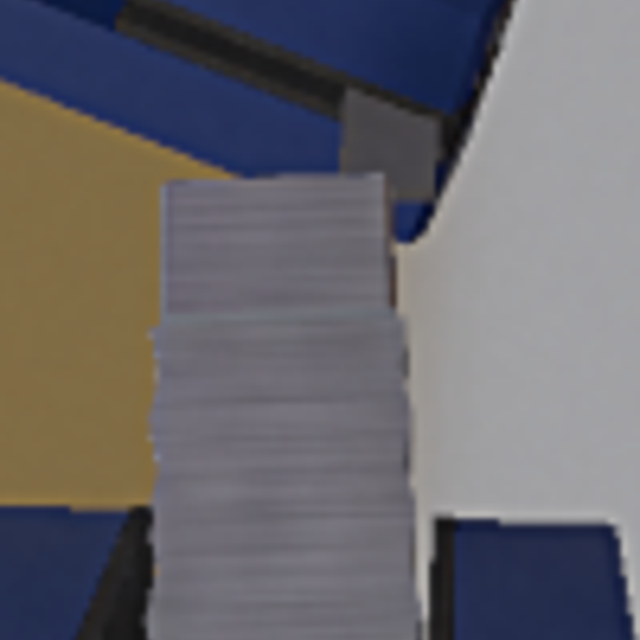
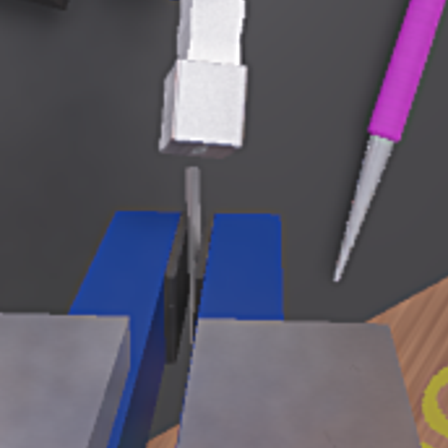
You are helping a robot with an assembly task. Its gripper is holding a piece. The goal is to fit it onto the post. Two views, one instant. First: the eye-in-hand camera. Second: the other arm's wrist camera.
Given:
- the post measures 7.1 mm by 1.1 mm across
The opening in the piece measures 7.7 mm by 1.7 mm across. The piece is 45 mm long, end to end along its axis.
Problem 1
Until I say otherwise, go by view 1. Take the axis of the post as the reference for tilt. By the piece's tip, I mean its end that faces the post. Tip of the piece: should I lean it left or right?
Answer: Right.
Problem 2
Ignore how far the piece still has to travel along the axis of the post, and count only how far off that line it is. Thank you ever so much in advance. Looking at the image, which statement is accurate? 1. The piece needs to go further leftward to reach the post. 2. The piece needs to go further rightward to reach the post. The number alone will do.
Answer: 2
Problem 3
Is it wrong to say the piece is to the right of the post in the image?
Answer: Yes
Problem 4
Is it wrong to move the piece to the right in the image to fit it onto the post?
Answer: No
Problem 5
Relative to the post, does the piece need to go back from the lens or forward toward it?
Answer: Forward toward the lens, 0.7 mm.
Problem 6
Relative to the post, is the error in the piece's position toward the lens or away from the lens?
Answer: Away from the lens
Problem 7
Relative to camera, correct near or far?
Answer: Near
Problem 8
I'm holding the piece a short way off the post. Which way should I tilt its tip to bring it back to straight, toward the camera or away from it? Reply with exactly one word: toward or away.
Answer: away
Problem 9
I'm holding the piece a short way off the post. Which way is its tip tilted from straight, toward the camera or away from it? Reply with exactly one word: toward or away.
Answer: toward
